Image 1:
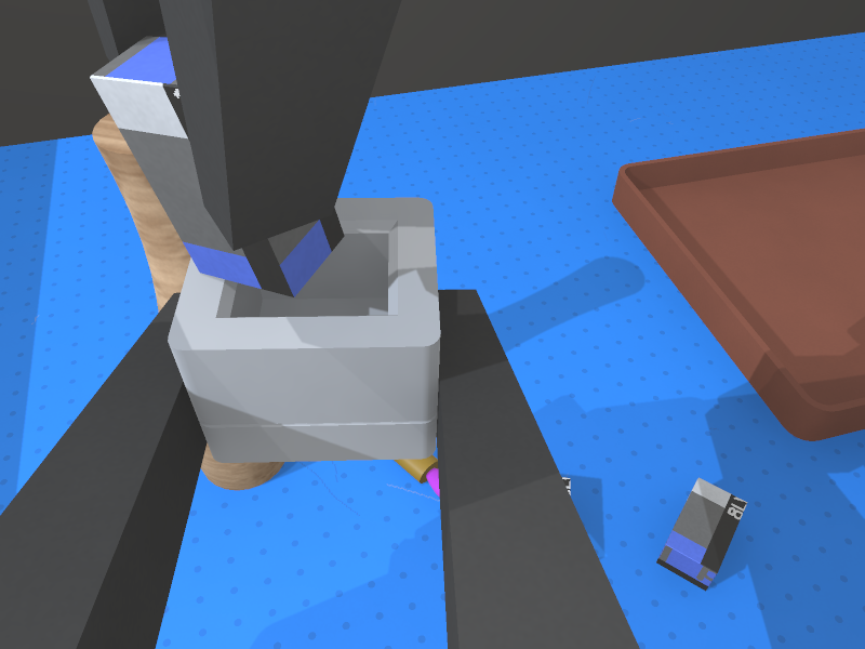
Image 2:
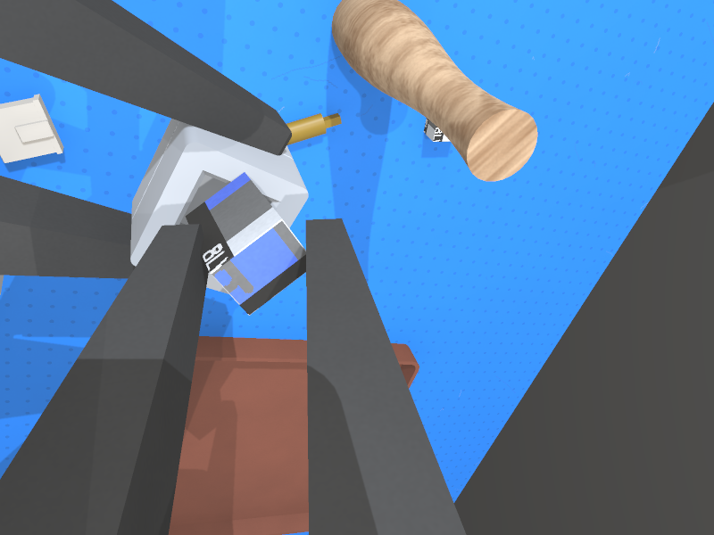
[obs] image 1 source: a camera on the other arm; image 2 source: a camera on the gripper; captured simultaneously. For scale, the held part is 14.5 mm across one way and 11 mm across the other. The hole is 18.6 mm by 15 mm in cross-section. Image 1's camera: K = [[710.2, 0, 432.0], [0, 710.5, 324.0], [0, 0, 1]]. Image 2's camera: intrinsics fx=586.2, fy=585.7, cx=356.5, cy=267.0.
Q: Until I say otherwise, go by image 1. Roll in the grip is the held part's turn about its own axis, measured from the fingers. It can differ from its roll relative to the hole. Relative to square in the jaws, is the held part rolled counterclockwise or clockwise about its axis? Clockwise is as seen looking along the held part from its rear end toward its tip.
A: counterclockwise

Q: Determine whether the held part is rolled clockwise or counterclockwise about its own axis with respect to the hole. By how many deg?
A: clockwise, 29.2 deg

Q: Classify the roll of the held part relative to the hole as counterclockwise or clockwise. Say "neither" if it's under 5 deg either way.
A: clockwise

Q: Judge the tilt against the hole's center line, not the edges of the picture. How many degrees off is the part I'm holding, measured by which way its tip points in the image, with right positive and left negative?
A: 10.7°

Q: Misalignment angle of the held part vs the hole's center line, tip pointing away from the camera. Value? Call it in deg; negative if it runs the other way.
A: -3.5

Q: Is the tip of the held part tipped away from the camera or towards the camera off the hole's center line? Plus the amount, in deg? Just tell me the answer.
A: towards, 3.5 deg
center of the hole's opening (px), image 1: x=313, y=265
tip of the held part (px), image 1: x=272, y=255
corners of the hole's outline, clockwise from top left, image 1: x=246, y=227, x=388, y=225, x=387, y=308, x=228, y=310
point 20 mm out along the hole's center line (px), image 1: x=292, y=122
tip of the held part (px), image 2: x=231, y=213
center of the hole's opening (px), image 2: x=220, y=227
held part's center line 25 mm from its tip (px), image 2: x=263, y=266
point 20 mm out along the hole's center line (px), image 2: x=231, y=285
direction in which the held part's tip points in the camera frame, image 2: [-0.39, -0.43, 0.81]
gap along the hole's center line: 1.8 mm
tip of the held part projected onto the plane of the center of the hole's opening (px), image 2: x=230, y=209
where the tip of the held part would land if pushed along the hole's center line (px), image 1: x=274, y=266

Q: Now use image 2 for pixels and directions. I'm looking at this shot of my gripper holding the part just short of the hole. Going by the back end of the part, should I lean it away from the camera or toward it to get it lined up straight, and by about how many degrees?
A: Away from the camera, 8.5°

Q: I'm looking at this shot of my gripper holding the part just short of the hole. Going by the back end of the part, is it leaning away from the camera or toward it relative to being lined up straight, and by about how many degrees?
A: Toward the camera, 8.5°
